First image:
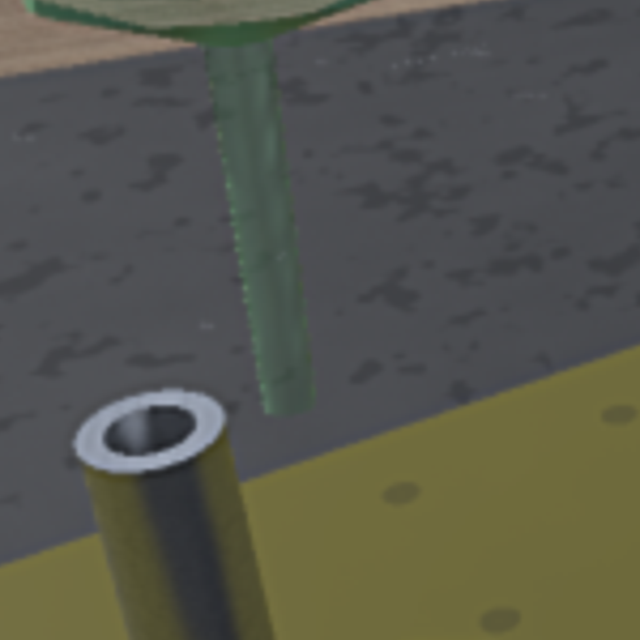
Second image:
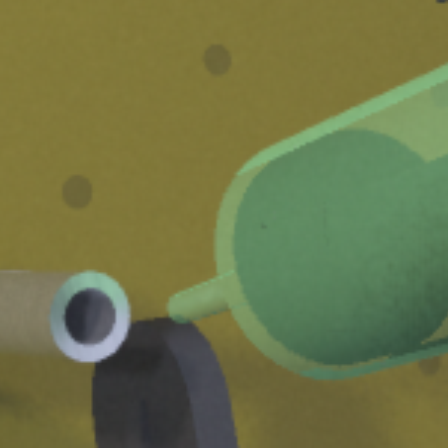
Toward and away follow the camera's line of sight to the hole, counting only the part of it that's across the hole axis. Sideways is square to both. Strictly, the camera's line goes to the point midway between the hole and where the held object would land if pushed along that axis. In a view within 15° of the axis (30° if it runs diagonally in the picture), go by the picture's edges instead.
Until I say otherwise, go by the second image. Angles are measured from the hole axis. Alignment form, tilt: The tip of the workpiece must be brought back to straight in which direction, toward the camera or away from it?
The tip must be brought back 3° toward the camera.
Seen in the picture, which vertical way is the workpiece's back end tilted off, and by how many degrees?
Up, 11°
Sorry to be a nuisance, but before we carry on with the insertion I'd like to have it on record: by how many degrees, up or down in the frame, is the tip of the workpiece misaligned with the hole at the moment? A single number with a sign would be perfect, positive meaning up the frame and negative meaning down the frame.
-11°
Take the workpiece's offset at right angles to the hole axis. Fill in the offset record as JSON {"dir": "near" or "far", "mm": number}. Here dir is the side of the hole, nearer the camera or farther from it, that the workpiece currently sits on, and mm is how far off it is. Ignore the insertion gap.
{"dir": "far", "mm": 8}
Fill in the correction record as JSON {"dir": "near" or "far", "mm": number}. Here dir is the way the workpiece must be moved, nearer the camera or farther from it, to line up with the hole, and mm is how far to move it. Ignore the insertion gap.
{"dir": "near", "mm": 8}
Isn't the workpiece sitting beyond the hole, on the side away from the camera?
Yes
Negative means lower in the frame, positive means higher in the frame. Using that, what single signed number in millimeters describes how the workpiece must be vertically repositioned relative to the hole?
-1 mm
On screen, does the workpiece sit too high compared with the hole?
Yes
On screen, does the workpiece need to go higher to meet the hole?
No
